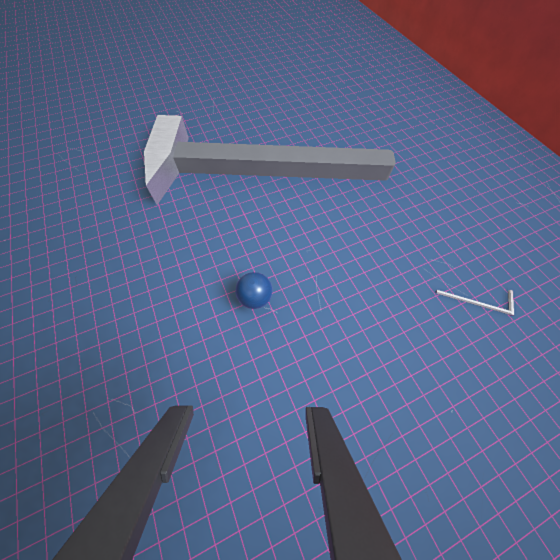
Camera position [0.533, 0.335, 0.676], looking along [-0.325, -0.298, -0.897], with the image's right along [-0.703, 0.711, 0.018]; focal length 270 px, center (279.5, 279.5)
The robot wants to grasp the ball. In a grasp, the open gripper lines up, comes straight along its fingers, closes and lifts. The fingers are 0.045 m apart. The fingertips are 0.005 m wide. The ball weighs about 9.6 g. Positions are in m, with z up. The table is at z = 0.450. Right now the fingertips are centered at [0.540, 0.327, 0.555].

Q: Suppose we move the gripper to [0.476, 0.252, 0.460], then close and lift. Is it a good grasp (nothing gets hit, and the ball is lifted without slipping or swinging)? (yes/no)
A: yes
